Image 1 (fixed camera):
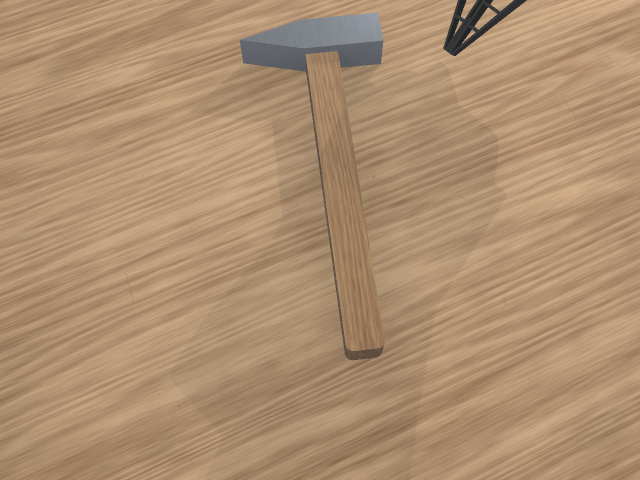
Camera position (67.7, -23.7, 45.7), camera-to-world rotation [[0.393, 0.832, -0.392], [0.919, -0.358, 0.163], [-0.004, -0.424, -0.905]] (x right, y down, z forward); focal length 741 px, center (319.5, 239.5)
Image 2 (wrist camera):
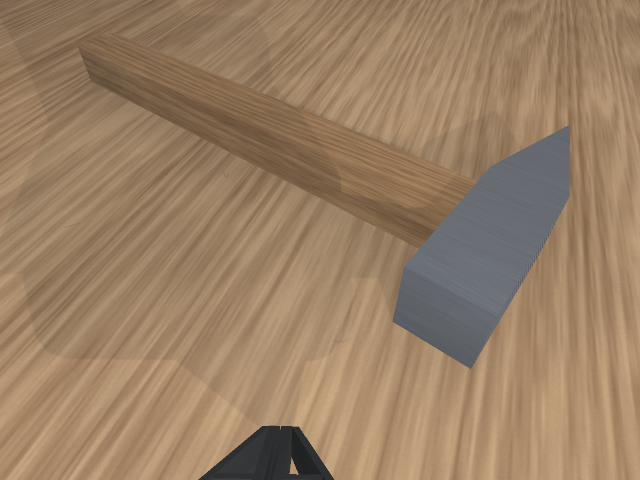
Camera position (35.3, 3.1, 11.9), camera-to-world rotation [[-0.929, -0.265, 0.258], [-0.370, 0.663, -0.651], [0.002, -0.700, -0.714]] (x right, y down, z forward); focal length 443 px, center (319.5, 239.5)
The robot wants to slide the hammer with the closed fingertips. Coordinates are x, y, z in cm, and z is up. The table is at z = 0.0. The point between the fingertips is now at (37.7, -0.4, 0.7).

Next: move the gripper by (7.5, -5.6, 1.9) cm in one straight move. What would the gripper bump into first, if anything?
Nothing

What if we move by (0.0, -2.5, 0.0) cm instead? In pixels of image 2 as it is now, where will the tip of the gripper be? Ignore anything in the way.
(318, 357)

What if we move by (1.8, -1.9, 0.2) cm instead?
(249, 350)

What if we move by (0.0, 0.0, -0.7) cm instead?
(282, 450)
